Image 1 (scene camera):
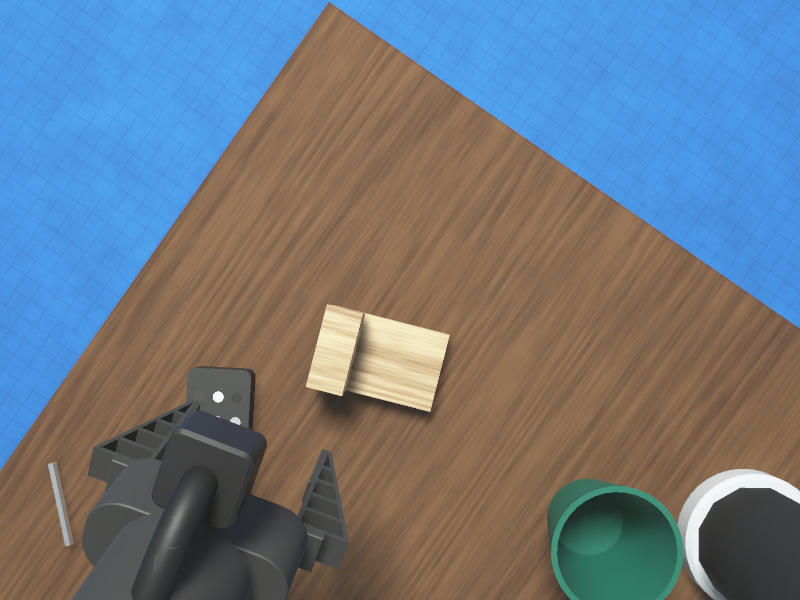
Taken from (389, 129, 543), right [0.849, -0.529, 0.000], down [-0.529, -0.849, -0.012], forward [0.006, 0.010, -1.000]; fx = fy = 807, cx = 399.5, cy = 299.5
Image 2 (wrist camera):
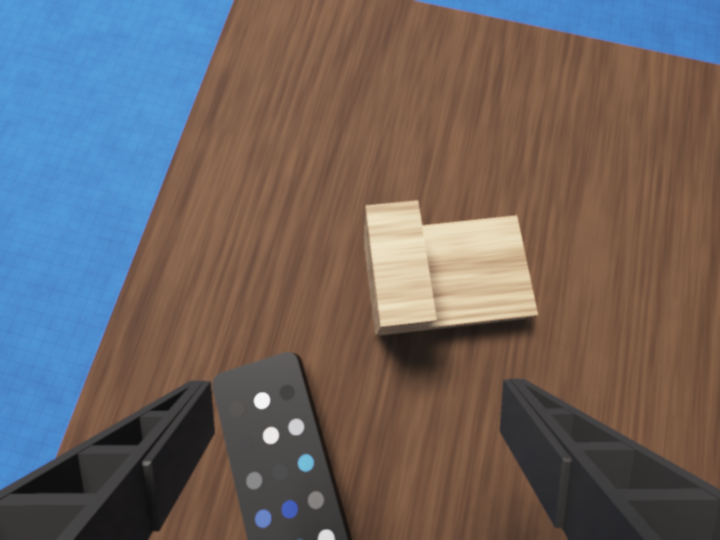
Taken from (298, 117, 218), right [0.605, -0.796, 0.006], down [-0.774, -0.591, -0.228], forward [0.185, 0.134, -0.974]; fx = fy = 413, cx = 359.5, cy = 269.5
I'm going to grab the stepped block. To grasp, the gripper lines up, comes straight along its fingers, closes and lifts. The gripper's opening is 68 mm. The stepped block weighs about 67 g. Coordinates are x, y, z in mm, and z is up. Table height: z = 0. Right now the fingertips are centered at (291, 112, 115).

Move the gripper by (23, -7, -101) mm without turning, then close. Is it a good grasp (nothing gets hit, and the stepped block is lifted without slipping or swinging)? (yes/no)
no

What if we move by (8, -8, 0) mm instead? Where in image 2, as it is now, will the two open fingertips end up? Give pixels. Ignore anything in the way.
(261, 401) and (546, 399)

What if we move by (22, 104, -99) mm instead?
(156, 223) and (289, 223)
